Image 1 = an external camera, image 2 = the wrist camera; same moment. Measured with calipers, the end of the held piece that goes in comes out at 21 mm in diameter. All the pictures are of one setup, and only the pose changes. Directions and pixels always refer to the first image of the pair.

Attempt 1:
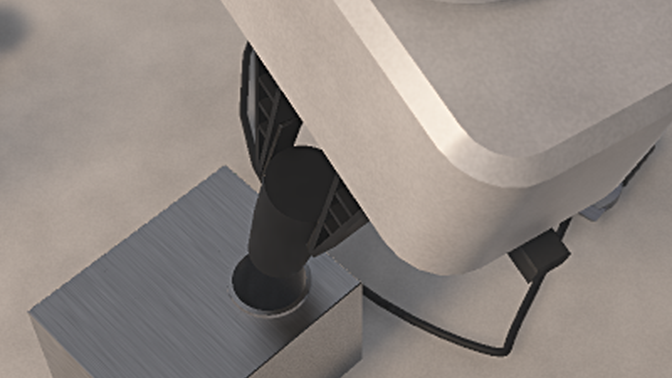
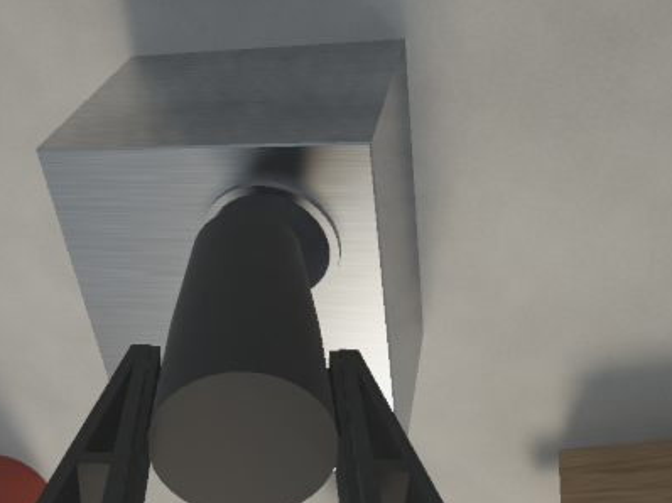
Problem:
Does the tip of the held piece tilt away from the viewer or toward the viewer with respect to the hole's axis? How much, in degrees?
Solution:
Away, 11°

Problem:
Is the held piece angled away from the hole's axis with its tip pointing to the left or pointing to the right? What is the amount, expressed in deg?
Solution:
Left, 11°
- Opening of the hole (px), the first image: (269, 278)
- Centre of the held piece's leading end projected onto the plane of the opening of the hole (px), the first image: (279, 268)

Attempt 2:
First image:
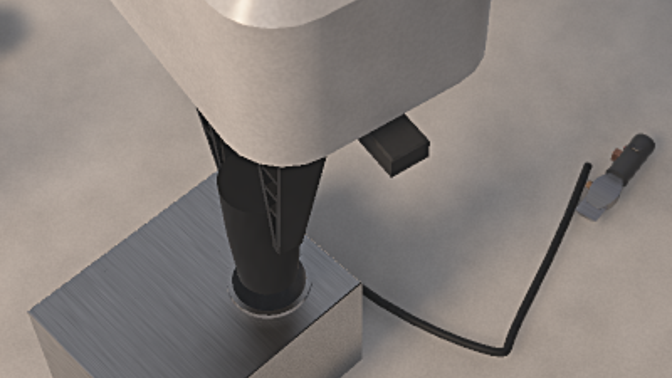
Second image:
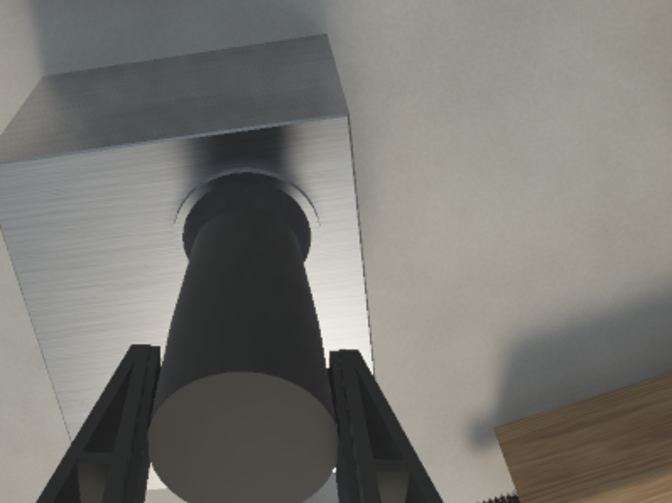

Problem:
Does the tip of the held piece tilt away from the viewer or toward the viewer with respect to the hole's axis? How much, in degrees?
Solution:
0°

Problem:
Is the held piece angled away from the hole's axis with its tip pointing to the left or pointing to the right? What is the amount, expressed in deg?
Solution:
0°
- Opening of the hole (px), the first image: (269, 278)
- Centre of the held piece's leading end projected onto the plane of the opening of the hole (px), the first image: (269, 278)
